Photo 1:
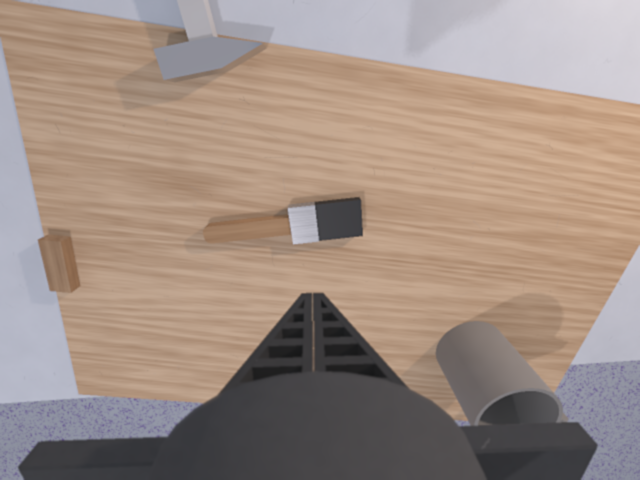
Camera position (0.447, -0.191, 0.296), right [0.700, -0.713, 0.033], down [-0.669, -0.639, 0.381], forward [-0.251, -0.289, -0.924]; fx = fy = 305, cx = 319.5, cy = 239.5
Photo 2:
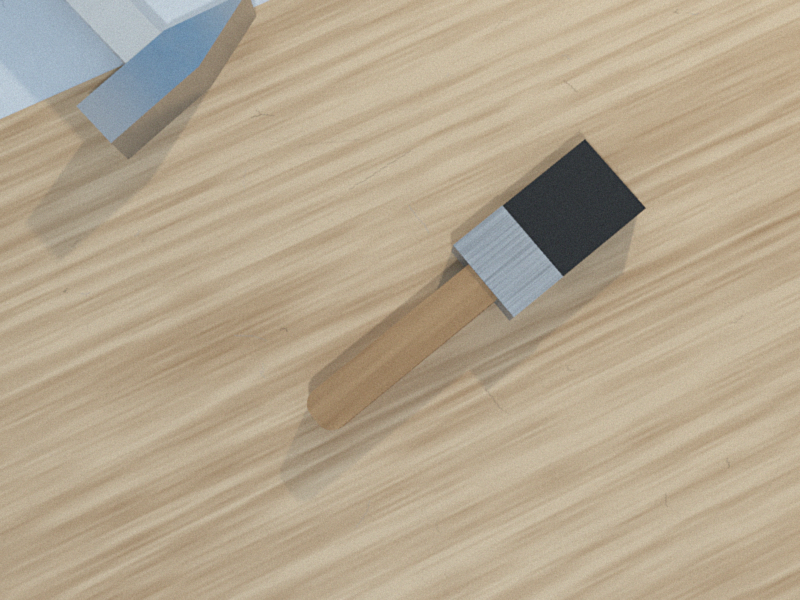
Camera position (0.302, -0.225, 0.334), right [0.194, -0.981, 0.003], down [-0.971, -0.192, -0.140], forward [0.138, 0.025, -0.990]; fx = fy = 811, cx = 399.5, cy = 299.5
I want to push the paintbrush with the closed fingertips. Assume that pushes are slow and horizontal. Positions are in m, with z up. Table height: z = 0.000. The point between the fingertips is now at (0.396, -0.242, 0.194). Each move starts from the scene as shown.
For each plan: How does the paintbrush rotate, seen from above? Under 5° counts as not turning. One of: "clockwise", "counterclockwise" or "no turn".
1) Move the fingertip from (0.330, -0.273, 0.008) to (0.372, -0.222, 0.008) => clockwise
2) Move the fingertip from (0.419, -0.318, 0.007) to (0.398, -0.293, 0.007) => no turn
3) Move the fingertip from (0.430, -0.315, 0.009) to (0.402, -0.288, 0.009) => no turn
